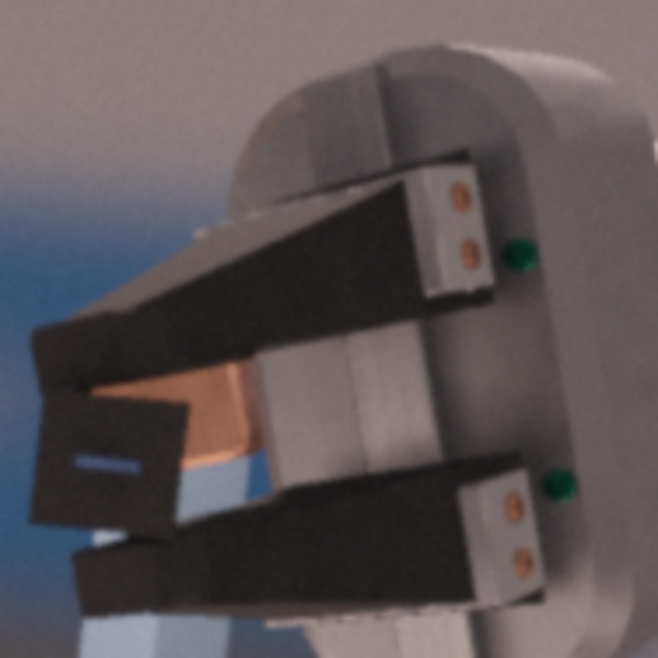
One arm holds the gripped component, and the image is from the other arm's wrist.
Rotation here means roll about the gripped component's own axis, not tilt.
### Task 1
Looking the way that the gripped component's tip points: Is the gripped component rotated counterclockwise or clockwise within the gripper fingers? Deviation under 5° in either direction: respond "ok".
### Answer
counterclockwise
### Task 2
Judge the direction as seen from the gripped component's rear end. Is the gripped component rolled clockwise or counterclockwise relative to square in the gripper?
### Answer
counterclockwise
